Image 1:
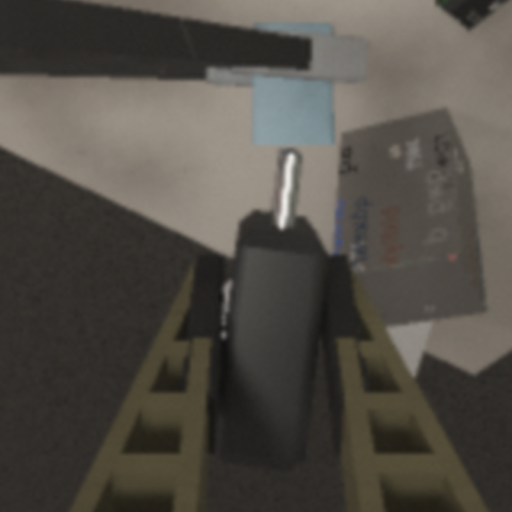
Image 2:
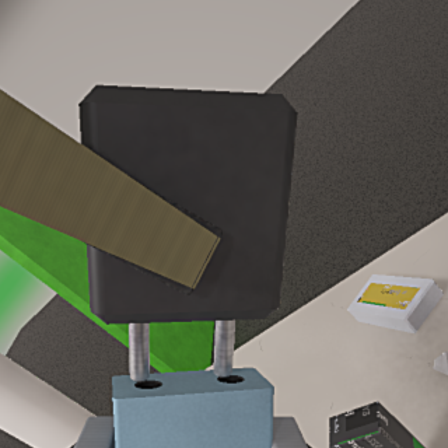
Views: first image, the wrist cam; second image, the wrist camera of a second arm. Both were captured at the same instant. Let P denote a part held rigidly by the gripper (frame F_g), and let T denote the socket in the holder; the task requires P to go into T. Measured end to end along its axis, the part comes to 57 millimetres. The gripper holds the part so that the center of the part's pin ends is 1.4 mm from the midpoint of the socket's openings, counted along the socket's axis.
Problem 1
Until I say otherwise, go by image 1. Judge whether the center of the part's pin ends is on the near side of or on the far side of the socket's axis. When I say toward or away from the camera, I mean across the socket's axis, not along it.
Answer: Near side
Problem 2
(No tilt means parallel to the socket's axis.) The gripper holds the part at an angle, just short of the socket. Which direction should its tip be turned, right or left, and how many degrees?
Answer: Left, 7 degrees
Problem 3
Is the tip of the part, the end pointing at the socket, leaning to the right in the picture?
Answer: Yes
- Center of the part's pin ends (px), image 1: [290, 149]
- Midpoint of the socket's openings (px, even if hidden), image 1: [289, 143]
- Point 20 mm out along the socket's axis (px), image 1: [290, 238]
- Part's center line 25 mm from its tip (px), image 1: [275, 270]
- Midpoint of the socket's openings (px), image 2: [190, 381]
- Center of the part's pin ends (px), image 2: [181, 376]
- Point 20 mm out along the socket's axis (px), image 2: [189, 294]
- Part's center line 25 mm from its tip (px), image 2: [183, 267]
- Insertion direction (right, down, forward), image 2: [0.01, 0.97, 0.24]
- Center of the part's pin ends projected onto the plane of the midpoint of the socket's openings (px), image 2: [182, 382]
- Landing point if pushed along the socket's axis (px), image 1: [290, 143]
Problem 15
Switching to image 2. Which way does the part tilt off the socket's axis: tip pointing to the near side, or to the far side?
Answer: Far side
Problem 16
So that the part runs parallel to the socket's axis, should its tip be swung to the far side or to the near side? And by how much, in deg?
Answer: 7° to the near side
